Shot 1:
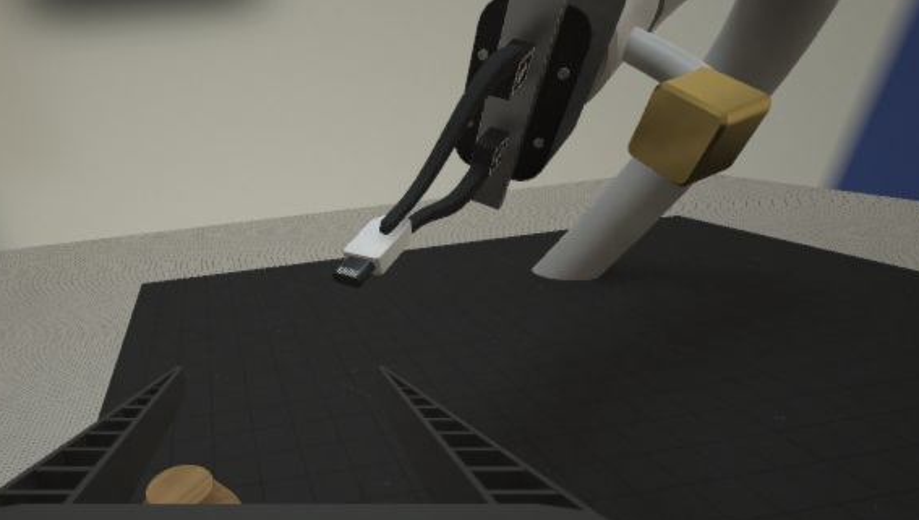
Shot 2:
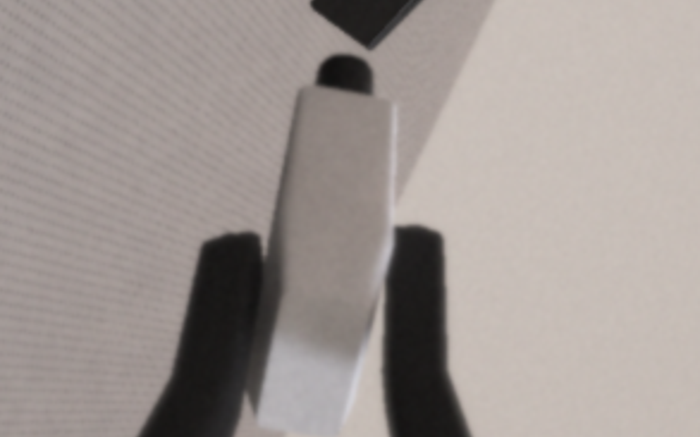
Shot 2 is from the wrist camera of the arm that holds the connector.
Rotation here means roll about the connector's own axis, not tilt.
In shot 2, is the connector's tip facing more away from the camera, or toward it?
away
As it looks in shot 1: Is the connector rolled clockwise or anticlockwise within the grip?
anticlockwise
